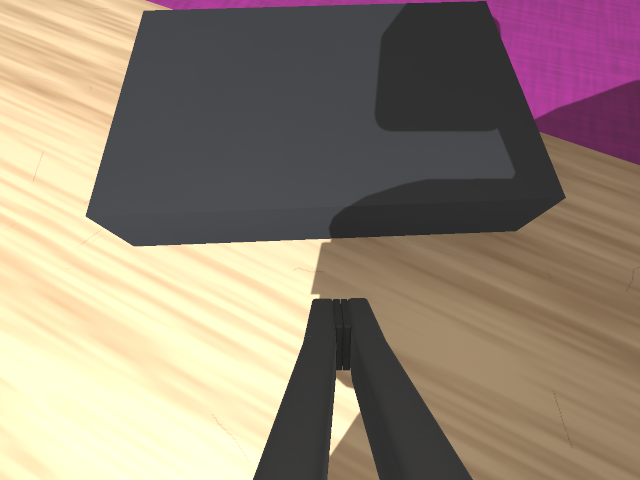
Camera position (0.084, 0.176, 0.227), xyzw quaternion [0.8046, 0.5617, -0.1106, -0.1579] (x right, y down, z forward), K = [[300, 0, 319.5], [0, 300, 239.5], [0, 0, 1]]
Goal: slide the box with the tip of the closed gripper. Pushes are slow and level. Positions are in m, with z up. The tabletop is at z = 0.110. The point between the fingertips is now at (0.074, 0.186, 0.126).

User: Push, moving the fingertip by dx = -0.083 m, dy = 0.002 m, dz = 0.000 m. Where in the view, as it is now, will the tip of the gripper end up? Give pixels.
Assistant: (272, 132)

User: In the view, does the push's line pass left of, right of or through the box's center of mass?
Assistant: Left of it

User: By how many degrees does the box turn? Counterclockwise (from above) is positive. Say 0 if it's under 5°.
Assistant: -17
